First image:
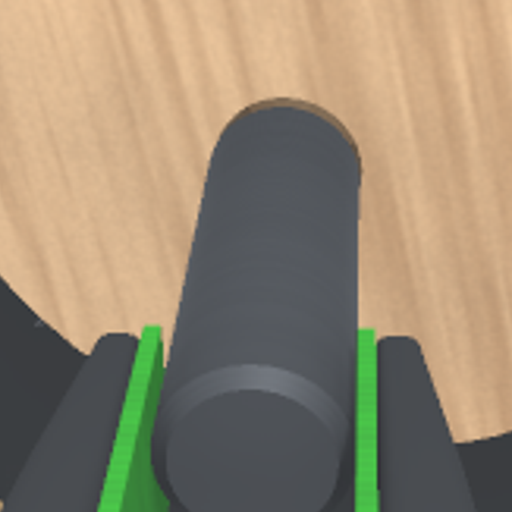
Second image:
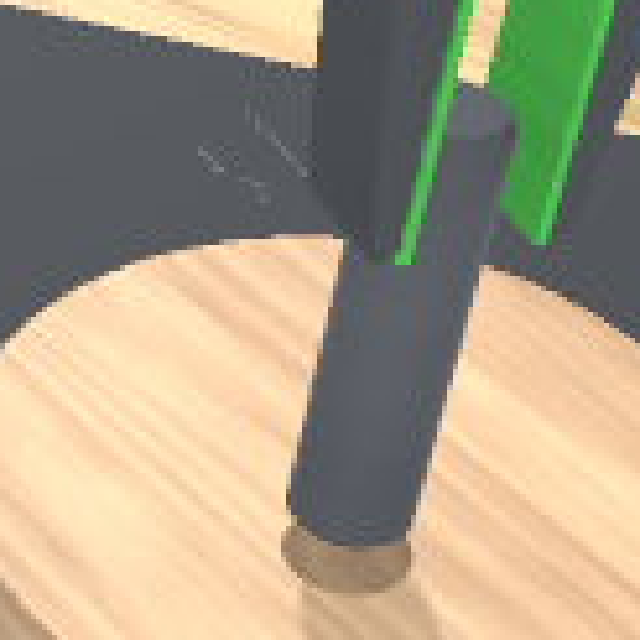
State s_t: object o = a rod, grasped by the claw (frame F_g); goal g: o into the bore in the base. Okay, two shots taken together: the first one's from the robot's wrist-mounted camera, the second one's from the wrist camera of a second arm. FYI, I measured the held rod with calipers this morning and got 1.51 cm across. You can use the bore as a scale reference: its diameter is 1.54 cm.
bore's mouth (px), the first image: (287, 169)
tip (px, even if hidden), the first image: (284, 174)
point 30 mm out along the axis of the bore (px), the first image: (244, 302)
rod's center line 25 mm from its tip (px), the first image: (272, 283)
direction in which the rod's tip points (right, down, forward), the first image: [-0.01, -0.51, 0.86]
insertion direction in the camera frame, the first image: [0.08, -0.53, 0.85]
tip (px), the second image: (348, 514)
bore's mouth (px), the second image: (346, 550)
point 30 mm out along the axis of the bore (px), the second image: (380, 351)
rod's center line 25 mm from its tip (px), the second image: (391, 341)
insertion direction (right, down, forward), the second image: [0.00, 0.73, 0.68]
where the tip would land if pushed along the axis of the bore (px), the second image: (343, 543)
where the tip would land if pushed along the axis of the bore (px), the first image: (289, 157)
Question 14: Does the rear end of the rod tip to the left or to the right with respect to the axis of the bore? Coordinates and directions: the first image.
right
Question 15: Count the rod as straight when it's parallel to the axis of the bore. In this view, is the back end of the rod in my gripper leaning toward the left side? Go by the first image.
No
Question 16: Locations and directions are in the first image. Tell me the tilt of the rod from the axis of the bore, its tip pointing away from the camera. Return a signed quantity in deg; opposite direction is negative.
2
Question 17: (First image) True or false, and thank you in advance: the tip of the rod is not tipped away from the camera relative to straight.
False
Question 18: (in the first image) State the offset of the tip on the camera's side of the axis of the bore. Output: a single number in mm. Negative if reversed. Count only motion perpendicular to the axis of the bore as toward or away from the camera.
1
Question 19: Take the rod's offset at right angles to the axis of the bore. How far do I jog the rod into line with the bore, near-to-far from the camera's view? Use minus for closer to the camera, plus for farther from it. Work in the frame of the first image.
+1 mm
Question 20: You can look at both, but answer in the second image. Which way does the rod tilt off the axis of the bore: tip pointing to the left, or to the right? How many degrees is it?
4 deg left
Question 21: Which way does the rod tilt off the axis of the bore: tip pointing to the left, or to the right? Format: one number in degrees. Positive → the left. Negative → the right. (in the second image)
4
